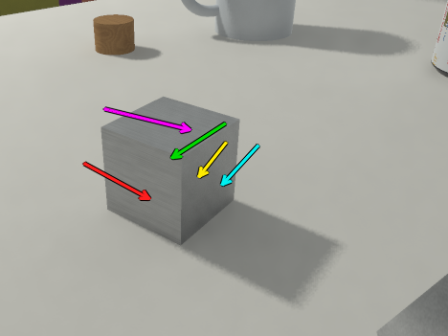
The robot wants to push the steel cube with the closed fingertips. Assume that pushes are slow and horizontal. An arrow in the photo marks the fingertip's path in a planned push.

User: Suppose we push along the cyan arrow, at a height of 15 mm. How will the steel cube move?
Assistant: It slides, and turns clockwise by about 25° (seen from above).
